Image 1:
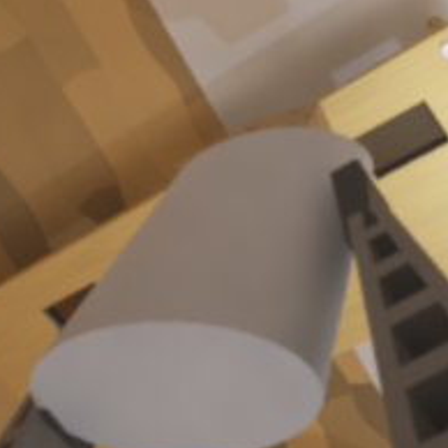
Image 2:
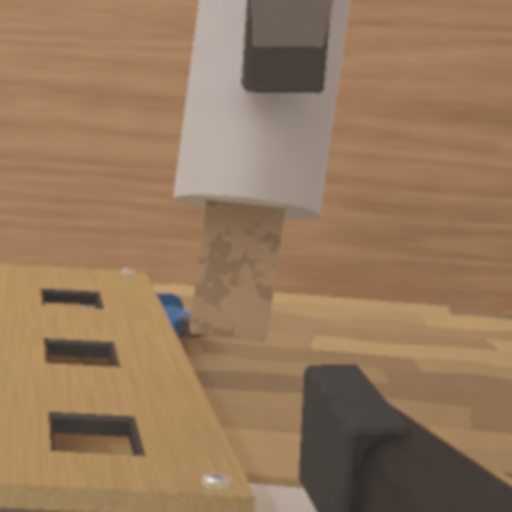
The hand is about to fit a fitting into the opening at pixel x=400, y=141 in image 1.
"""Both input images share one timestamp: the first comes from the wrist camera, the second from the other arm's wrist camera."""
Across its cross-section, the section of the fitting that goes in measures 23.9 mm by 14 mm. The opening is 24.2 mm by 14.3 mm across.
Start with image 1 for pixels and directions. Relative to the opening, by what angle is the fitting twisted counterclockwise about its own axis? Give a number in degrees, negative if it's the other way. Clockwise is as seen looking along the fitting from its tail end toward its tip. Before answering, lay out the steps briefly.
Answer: Across its tip, its midline runs from [281, 112] to [300, 153]
Matched to the opening, that would run from [277, 113] to [304, 151]
So it's rolled about 10° clockwise
Final answer: -10

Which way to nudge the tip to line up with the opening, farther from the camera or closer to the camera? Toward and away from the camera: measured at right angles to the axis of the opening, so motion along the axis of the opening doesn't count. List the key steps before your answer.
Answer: Image 1: tip at [291, 132], opening at [400, 141]
Image 2: tip at [228, 336], opening at [94, 432]
Let g be the gap along the axis, d the offset away from image 1's camera, and s the offset to the right in image 1
s ≈ -31.1 mm
In image 1 it looks -7.3 mm out along the axis: 0.49 g + 0.86 d + 0.15 s = -7.3
In image 2 it looks 20.0 mm out along the axis: 0.96 g + 0.12 d - 0.24 s = 20.0
Solving: g = 14.5 mm, d = -11.3 mm
Final answer: farther

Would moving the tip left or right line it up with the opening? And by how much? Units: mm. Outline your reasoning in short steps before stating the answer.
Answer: Tip at [291, 132], opening at [400, 141]
Gap along the axis ≈ 14.4 mm
Pushed straight in, it lands at [294, 110]
Its miss has a component of 104.1 px left
Scale that way ≈ 3.35 px/mm
Offset = 104.1 / 3.35 = 31.1 mm
Final answer: right, 31.1 mm

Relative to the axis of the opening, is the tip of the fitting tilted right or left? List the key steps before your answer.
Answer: Tip at [291, 132]
50 mm back along its center line: [229, 257]
If it were straight, that would be at [272, 253]
The difference has a component of 44.2 px left
At about 5.0 px/mm, that's 44.2 / 5.0 = 8.8 mm
Its tail end leans asin(8.8 / 50) = 10° that way, so its tip points right
Final answer: right

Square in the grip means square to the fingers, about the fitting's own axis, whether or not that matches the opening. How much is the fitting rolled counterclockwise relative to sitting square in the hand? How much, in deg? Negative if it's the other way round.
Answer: -9

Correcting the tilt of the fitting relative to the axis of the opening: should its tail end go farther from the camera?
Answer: no

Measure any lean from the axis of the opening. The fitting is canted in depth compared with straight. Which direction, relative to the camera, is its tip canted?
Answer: Toward the camera

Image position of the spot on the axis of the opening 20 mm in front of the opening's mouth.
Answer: [407, 177]

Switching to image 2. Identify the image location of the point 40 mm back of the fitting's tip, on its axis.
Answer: [257, 122]

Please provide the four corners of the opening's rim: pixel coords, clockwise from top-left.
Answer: [53, 412], [130, 417], [140, 454], [55, 449]

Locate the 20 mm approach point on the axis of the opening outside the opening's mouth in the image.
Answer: [102, 321]

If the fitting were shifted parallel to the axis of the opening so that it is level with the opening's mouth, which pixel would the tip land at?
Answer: [221, 409]

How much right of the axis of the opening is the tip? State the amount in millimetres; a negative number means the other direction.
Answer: +22.7

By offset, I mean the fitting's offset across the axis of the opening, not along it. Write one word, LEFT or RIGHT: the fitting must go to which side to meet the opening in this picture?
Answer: LEFT

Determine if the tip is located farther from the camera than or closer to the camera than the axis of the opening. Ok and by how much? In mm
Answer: farther, 23.9 mm

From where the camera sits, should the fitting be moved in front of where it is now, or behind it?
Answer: in front
